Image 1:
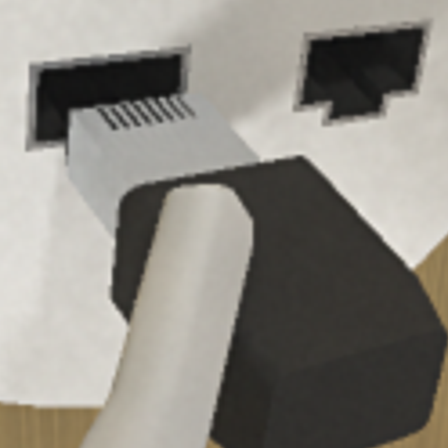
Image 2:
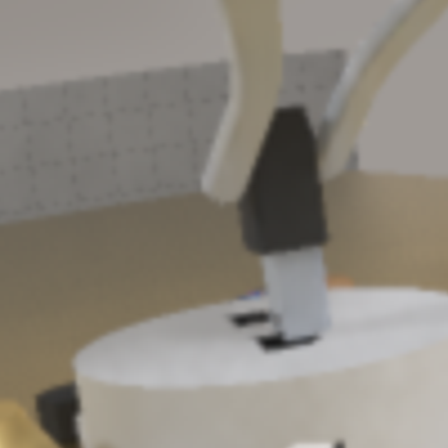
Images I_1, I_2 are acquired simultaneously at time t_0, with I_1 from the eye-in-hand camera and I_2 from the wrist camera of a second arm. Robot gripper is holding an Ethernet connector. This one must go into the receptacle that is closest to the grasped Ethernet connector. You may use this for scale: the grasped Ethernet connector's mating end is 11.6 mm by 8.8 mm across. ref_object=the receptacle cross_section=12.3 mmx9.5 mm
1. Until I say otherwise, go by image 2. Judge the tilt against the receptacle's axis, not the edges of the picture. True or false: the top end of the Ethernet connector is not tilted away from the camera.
False
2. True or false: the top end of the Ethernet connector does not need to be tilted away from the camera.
True
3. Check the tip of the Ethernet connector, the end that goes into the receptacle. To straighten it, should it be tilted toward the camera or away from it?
Away from it
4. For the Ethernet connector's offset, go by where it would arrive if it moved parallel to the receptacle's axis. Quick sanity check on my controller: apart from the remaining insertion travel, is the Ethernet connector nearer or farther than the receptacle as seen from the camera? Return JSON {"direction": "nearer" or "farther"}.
{"direction": "farther"}
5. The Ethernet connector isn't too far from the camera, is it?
Yes, it is.
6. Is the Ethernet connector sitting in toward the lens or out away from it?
out
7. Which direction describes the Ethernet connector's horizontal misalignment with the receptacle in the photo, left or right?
Right
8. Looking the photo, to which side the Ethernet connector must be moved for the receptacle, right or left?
Left
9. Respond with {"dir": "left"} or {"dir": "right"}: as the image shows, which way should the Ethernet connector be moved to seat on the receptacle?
{"dir": "left"}
